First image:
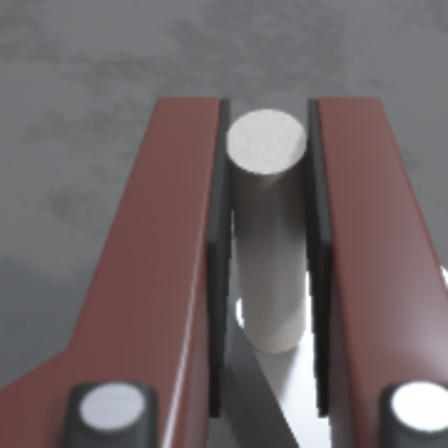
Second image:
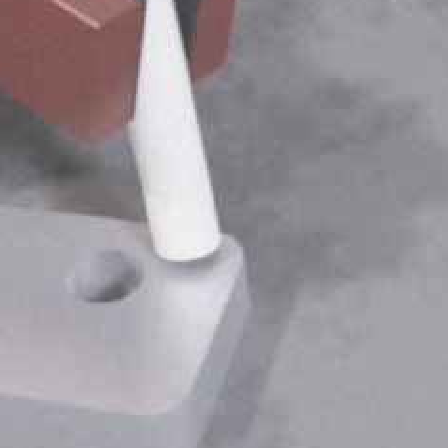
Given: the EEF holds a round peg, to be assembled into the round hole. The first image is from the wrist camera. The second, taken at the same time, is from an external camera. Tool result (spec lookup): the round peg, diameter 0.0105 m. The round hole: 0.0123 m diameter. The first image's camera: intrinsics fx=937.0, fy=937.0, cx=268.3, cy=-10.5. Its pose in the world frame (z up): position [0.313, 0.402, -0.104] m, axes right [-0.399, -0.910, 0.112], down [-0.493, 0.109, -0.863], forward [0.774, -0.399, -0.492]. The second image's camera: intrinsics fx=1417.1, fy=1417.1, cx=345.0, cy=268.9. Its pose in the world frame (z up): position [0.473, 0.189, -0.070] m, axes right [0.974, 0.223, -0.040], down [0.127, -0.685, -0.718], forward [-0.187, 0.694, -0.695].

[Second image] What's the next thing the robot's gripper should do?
Tilt the round peg's upper end 2.1° right and 14.7° toward the camera, pivoting on its tip. Move the round peg 14.0 mm left and 2.4 mm toward the camera. Then slide it straight in.
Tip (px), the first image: (274, 322)
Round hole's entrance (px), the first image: (350, 371)
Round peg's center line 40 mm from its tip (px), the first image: (267, 172)
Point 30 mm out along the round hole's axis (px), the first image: (383, 231)
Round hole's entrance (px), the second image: (105, 276)
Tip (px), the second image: (188, 243)
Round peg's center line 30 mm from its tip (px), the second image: (151, 72)
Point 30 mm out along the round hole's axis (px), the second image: (73, 128)
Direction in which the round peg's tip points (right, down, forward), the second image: [0.13, 0.86, 0.50]
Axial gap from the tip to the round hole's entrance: 1.4 mm
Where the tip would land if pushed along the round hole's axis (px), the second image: (189, 250)
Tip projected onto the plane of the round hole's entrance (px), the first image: (273, 328)
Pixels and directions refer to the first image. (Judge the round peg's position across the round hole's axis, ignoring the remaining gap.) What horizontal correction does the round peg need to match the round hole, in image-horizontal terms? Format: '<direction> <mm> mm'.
right 13.4 mm
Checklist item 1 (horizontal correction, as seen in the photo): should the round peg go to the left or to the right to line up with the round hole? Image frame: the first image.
Right
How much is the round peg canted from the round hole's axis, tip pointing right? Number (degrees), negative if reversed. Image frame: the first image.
5.2
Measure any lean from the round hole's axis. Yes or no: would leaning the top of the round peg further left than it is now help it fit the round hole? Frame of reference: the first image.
no
